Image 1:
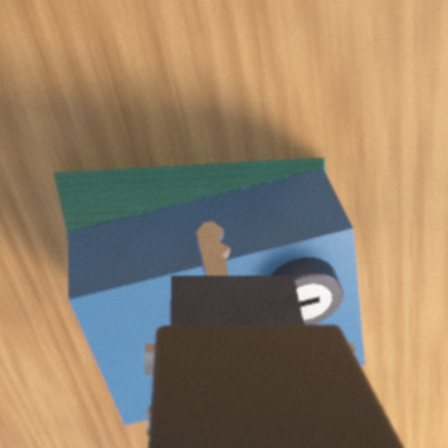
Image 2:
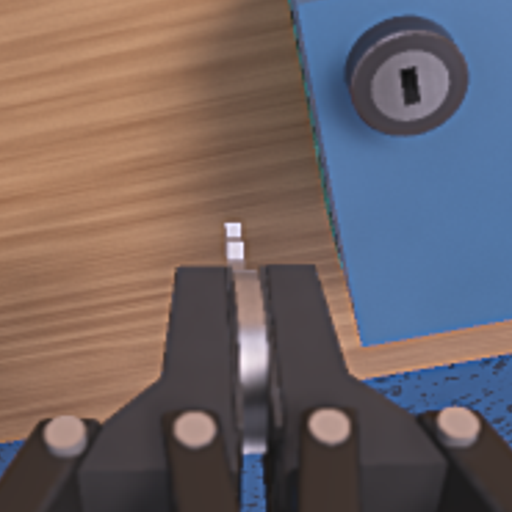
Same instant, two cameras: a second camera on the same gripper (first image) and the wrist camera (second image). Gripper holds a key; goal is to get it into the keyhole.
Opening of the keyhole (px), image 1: (307, 302)
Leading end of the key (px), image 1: (208, 226)
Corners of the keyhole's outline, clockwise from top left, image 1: (294, 302), (319, 295), (320, 302), (295, 308)
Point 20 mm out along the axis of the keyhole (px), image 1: (330, 363)
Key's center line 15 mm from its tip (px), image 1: (220, 271)
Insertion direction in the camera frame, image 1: [-0.15, -0.59, 0.79]
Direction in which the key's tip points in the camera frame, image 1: [-0.15, -0.60, 0.78]
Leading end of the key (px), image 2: (232, 227)
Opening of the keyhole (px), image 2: (410, 86)
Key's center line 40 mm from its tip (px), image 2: (250, 386)
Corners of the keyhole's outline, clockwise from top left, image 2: (399, 69), (416, 65), (420, 102), (404, 106)
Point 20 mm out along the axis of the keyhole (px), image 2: (439, 146)
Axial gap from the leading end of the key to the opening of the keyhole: 0 mm
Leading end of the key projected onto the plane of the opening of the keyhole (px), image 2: (231, 226)
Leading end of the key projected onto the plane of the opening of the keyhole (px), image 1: (208, 225)
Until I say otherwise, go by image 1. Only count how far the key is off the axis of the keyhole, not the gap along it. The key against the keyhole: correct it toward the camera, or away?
away
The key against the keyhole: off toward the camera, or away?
toward the camera
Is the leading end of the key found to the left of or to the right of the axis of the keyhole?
Left
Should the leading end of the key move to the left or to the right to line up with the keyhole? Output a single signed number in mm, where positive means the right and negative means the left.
17
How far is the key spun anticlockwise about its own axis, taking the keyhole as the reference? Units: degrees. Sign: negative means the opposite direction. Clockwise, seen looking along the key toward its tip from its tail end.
-12
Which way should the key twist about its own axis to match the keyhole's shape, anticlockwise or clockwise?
Anticlockwise
